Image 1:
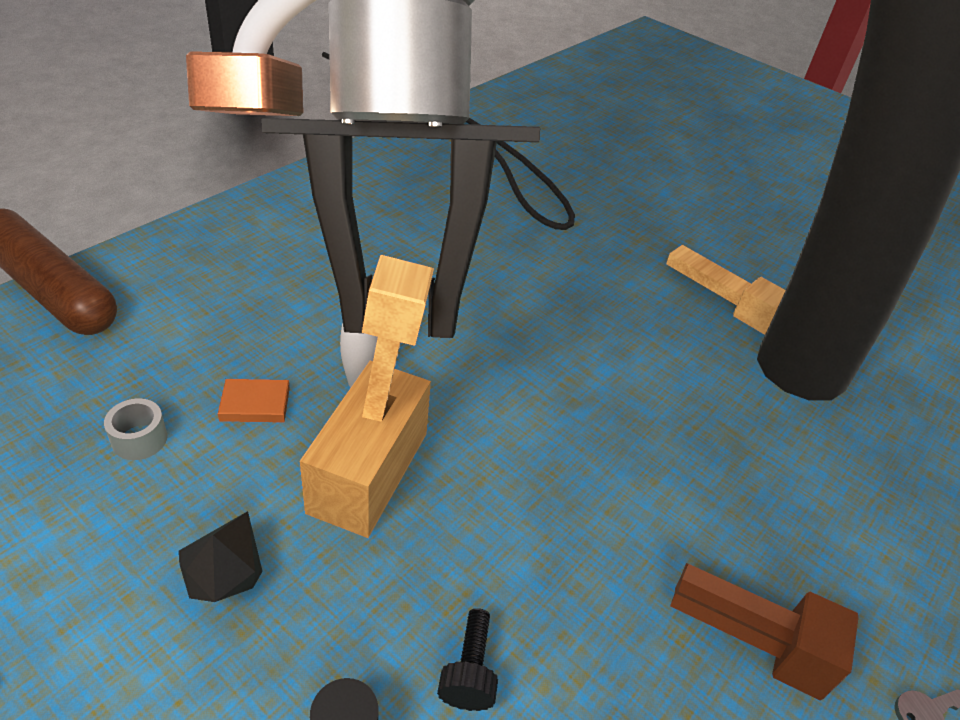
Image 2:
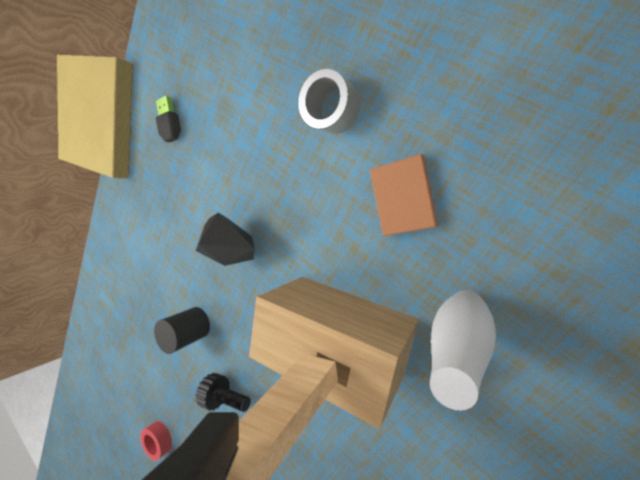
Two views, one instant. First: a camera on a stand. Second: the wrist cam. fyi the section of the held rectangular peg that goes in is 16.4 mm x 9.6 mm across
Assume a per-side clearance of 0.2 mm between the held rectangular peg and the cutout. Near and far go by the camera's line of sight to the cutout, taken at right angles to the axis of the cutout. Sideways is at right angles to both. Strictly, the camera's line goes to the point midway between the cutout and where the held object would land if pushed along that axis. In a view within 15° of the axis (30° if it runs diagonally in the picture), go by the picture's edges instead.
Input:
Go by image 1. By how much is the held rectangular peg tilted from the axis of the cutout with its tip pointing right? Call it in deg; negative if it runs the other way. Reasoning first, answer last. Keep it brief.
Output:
Tip at x=375, y=406
50 mm back along its center line: x=390, y=336
If it were straight, that would be at x=376, y=331
The difference has a component of 14.1 px right
At about 2.28 px/mm, that's 14.1 / 2.28 = 6.2 mm
Its tail end leans asin(6.2 / 50) = 7° that way, so its tip points left
Answer: -7
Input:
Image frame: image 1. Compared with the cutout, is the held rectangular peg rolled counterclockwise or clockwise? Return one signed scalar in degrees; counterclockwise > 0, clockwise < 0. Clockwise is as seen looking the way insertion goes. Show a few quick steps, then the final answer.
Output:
Across its tip, its midline runs from x=365, y=404 to x=384, y=408
Matched to the cutout, that would run from x=366, y=402 to x=384, y=410
So it's rolled about 14° counterclockwise
Answer: 14
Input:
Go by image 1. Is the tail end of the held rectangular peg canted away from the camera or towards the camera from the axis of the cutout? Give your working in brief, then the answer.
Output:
Tip at x=375, y=406
50 mm back along its center line: x=390, y=336
If it were straight, that would be at x=376, y=331
The difference has a component of 4.5 px towards the camera
At about 1.55 px/mm, that's 4.5 / 1.55 = 2.9 mm
Its tail end leans asin(2.9 / 50) = 3° that way, so its tip points away from the camera
Answer: towards
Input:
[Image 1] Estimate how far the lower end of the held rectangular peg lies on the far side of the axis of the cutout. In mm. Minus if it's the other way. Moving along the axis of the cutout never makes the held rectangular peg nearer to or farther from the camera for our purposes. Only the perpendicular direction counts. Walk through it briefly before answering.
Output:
Image 1: tip at x=375, y=406, cutout at x=380, y=405
Image 2: tip at x=320, y=367, cutout at x=331, y=369
Let g be the gap along the axis, d the offset away from image 1's camera, and s the offset to the right in image 1
s ≈ -2.6 mm
In image 1 it looks -0.5 mm out along the axis: 0.66 g + 0.75 d = -0.5
In image 2 it looks 2.9 mm out along the axis: 0.65 g - 0.59 d + 0.48 s = 2.9
Solving: g = 3.2 mm, d = -3.5 mm
Answer: -3.5
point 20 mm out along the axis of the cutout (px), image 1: x=381, y=377
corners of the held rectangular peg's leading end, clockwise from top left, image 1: x=369, y=391, x=388, y=396, x=381, y=421, x=362, y=417
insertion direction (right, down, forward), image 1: [-0.11, 0.71, 0.70]
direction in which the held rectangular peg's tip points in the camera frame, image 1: [-0.23, 0.66, 0.72]
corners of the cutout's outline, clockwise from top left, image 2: x=317, y=351, x=350, y=367, x=346, y=387, x=313, y=370
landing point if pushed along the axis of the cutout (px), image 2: x=323, y=363
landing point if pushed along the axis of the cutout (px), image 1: x=375, y=410
